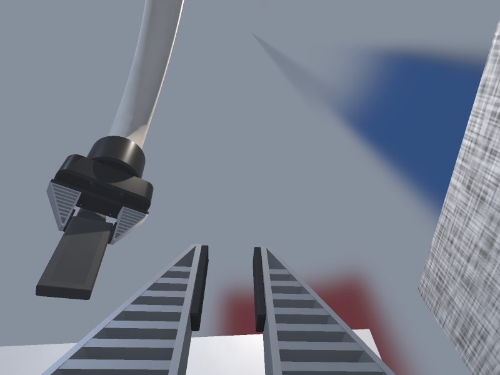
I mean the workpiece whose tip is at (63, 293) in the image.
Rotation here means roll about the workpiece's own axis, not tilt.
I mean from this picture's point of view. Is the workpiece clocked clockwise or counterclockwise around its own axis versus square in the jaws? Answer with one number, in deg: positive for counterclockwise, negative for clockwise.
10
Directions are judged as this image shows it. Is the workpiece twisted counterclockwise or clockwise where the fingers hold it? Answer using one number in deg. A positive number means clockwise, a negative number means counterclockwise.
-10
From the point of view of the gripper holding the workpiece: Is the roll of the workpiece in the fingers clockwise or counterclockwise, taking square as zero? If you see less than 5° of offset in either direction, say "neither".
clockwise
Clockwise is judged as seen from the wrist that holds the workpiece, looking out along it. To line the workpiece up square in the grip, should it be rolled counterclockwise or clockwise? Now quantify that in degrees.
counterclockwise, 10°
